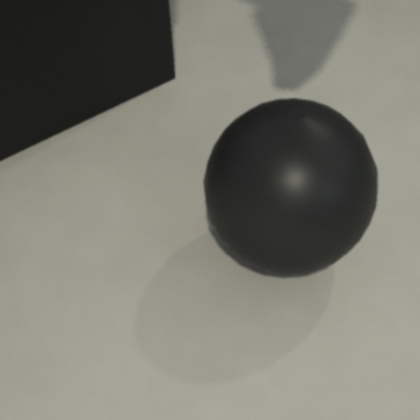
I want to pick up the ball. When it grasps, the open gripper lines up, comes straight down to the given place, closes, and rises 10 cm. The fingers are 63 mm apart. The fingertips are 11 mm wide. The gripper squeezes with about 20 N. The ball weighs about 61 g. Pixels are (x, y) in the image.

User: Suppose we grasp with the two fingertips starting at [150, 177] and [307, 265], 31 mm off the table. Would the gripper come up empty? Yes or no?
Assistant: Yes
